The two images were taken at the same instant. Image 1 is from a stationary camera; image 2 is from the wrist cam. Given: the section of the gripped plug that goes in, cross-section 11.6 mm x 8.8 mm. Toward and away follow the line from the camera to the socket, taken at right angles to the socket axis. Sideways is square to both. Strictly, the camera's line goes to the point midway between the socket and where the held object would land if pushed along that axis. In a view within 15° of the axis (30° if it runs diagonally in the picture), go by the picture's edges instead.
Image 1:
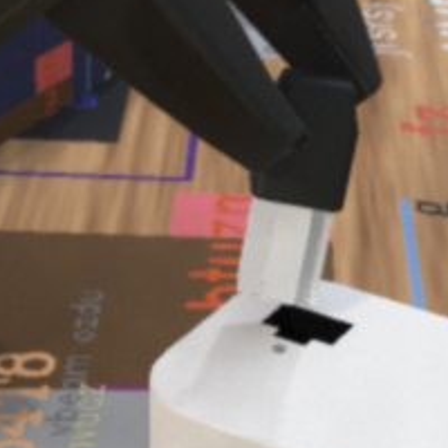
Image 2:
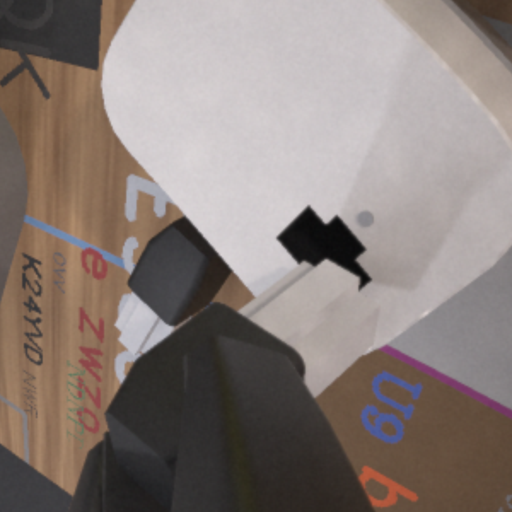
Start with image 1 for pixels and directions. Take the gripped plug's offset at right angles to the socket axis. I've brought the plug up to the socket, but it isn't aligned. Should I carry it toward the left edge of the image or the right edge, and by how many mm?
The right edge, 5 mm
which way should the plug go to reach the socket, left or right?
right
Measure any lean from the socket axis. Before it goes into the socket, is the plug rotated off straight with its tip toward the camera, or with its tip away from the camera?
It's rotated with its tip toward the camera.
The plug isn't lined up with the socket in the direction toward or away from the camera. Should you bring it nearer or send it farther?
Nearer
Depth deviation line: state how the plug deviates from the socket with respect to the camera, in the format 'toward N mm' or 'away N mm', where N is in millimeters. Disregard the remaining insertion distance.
away 2 mm
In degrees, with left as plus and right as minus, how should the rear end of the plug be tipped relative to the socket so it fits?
+8°
